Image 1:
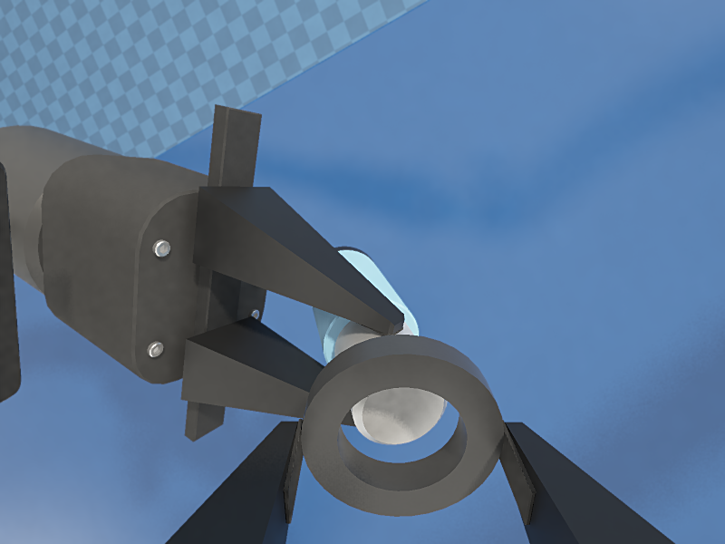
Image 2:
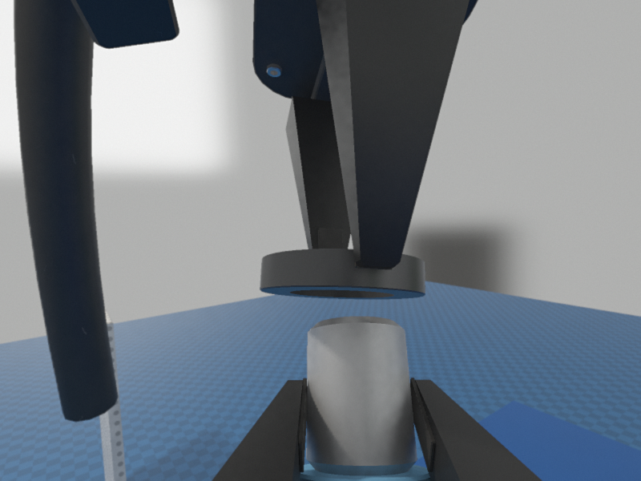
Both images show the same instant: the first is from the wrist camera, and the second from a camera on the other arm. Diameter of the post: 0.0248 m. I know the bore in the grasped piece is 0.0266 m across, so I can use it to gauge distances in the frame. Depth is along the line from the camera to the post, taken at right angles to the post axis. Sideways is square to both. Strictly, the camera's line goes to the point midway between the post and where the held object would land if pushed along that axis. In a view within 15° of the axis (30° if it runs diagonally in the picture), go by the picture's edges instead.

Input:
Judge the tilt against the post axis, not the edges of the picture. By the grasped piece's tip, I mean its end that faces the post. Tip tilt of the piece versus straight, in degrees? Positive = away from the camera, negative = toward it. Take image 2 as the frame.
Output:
+12.5°
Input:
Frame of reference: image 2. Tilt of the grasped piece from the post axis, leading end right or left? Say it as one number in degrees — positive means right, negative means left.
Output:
-3.0
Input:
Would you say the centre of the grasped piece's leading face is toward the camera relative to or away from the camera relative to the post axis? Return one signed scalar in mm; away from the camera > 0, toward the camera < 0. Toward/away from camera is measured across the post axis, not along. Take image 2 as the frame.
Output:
-4.6
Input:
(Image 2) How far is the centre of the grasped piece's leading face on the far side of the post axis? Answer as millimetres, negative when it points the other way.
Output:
-4.6
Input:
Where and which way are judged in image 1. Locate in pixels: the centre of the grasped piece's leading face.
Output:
(399, 416)
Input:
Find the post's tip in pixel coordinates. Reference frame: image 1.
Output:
(403, 409)
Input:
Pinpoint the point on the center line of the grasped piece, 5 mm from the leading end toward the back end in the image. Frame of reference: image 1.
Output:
(400, 432)
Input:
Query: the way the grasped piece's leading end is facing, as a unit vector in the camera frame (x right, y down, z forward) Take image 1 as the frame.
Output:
[0.01, -0.35, 0.94]
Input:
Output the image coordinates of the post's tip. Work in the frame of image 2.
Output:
(355, 325)
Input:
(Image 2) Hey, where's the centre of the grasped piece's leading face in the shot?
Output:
(341, 294)
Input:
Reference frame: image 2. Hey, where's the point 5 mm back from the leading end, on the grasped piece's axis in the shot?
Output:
(341, 274)
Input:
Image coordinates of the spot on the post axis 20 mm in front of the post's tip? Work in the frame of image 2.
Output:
(352, 254)
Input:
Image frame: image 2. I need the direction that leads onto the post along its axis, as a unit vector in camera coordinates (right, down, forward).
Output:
[0.00, 0.91, -0.42]
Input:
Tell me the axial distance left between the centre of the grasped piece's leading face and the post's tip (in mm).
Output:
7.1
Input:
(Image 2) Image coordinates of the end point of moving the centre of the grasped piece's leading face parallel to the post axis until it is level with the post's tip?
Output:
(342, 321)
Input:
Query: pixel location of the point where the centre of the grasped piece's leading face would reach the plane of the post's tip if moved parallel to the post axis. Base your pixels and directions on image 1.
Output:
(390, 396)
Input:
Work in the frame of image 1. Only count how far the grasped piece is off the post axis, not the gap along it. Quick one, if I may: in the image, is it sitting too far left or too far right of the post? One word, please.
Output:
left
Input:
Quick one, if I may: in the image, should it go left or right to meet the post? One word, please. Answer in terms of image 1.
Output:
right
